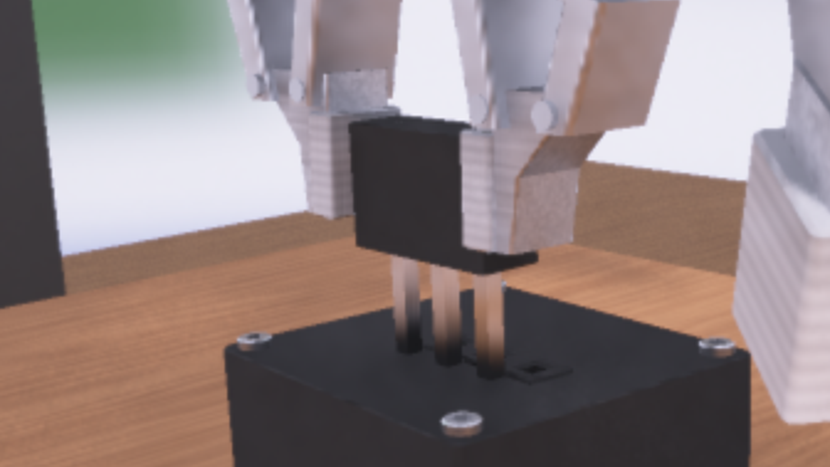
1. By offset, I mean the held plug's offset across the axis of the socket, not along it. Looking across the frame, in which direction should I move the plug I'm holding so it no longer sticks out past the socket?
To the right.
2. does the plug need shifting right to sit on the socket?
yes
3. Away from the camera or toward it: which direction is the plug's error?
Toward the camera.
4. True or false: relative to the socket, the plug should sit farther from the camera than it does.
True
